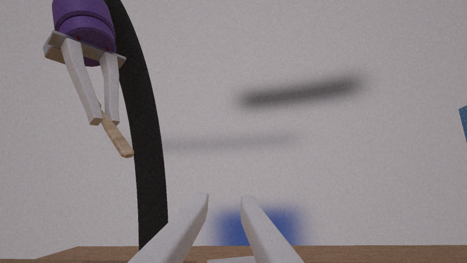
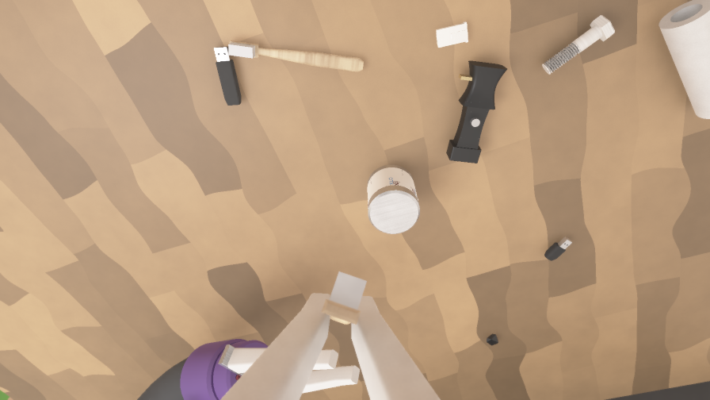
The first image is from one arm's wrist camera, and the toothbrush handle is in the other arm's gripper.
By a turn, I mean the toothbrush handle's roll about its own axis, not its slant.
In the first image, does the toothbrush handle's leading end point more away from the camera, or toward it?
Toward
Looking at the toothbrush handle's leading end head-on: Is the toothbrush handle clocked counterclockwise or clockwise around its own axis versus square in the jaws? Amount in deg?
15.5° counterclockwise
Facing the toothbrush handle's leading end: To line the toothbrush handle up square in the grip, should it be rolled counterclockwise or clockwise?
Clockwise
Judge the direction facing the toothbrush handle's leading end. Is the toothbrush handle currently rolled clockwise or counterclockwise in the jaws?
Counterclockwise
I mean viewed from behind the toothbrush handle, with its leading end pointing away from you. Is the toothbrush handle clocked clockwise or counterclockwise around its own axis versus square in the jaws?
Clockwise
